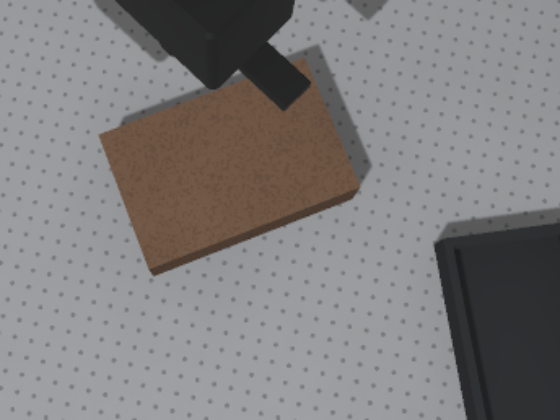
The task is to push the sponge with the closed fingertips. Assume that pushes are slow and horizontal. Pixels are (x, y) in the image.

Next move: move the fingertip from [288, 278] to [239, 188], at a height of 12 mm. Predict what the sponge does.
It slides along with almost no turn.
